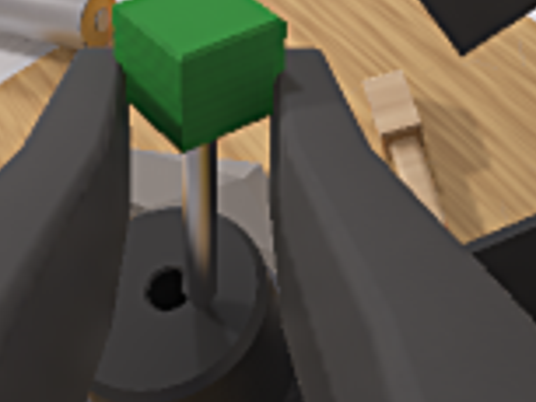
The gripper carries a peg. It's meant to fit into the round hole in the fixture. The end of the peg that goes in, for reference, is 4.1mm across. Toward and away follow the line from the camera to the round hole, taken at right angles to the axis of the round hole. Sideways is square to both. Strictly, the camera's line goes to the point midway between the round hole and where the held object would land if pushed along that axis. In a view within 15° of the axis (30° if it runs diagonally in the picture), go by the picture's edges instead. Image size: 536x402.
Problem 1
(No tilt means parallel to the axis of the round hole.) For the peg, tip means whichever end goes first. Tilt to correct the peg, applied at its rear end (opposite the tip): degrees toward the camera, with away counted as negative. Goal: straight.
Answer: 6°

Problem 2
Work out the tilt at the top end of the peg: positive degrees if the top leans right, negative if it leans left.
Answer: +18°

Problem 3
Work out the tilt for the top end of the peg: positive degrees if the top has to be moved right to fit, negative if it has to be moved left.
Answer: -18°

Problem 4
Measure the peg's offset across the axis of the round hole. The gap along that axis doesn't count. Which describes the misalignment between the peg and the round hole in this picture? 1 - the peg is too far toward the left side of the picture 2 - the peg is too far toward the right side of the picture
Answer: 2

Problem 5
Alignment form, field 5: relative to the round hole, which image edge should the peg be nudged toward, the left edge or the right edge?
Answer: Left edge

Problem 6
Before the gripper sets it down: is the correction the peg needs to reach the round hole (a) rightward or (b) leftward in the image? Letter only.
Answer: b

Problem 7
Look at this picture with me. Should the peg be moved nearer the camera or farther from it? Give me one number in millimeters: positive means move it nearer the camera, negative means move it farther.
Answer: -4.5 mm
